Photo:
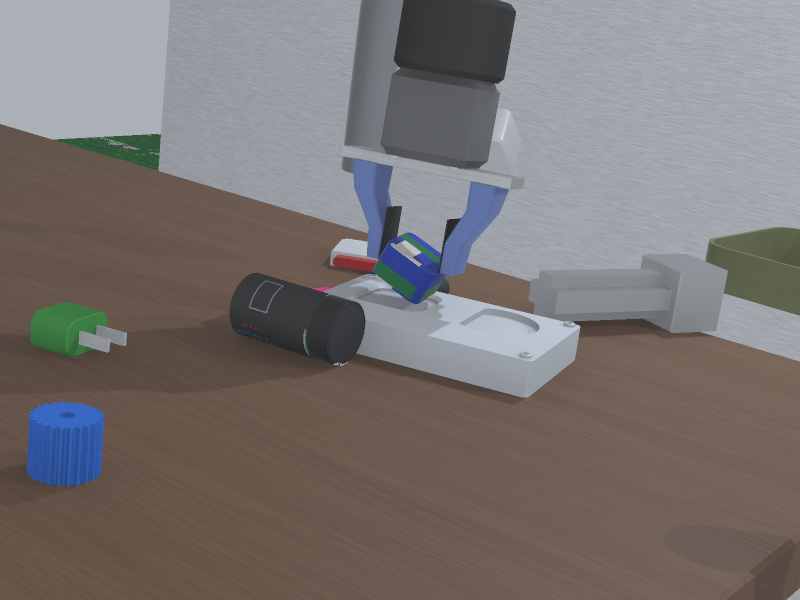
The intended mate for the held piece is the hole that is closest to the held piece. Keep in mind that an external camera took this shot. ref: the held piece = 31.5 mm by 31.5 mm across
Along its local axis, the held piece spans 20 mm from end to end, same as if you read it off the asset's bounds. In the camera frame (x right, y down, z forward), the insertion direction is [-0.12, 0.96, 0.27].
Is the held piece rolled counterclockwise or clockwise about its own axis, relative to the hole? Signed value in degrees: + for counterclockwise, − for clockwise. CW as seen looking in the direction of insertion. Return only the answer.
2
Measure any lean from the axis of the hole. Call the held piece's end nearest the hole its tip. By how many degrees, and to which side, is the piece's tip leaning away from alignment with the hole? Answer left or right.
22 degrees, left
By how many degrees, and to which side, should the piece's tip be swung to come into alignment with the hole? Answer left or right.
22 degrees, right
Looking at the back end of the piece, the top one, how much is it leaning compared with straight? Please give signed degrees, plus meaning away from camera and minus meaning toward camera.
-12°
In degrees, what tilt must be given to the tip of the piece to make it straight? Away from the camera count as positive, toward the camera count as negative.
-12°
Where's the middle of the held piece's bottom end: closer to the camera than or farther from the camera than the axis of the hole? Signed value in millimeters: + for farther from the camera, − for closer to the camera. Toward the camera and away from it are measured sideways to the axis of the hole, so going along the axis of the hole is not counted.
3.5
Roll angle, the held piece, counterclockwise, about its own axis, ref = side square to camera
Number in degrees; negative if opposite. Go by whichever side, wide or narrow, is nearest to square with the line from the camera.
-13
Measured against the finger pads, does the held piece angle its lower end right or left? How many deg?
24° left
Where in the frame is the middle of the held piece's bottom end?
[403, 282]
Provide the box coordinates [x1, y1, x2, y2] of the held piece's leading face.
[368, 259, 437, 306]
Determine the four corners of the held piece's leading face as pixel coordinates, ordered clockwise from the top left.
[368, 271], [392, 259], [437, 292], [414, 306]
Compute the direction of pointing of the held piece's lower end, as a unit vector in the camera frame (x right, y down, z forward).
[-0.47, 0.77, 0.42]
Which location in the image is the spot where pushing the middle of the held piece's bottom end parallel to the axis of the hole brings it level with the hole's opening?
[401, 296]
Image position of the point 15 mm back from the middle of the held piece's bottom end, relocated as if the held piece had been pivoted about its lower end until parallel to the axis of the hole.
[406, 255]
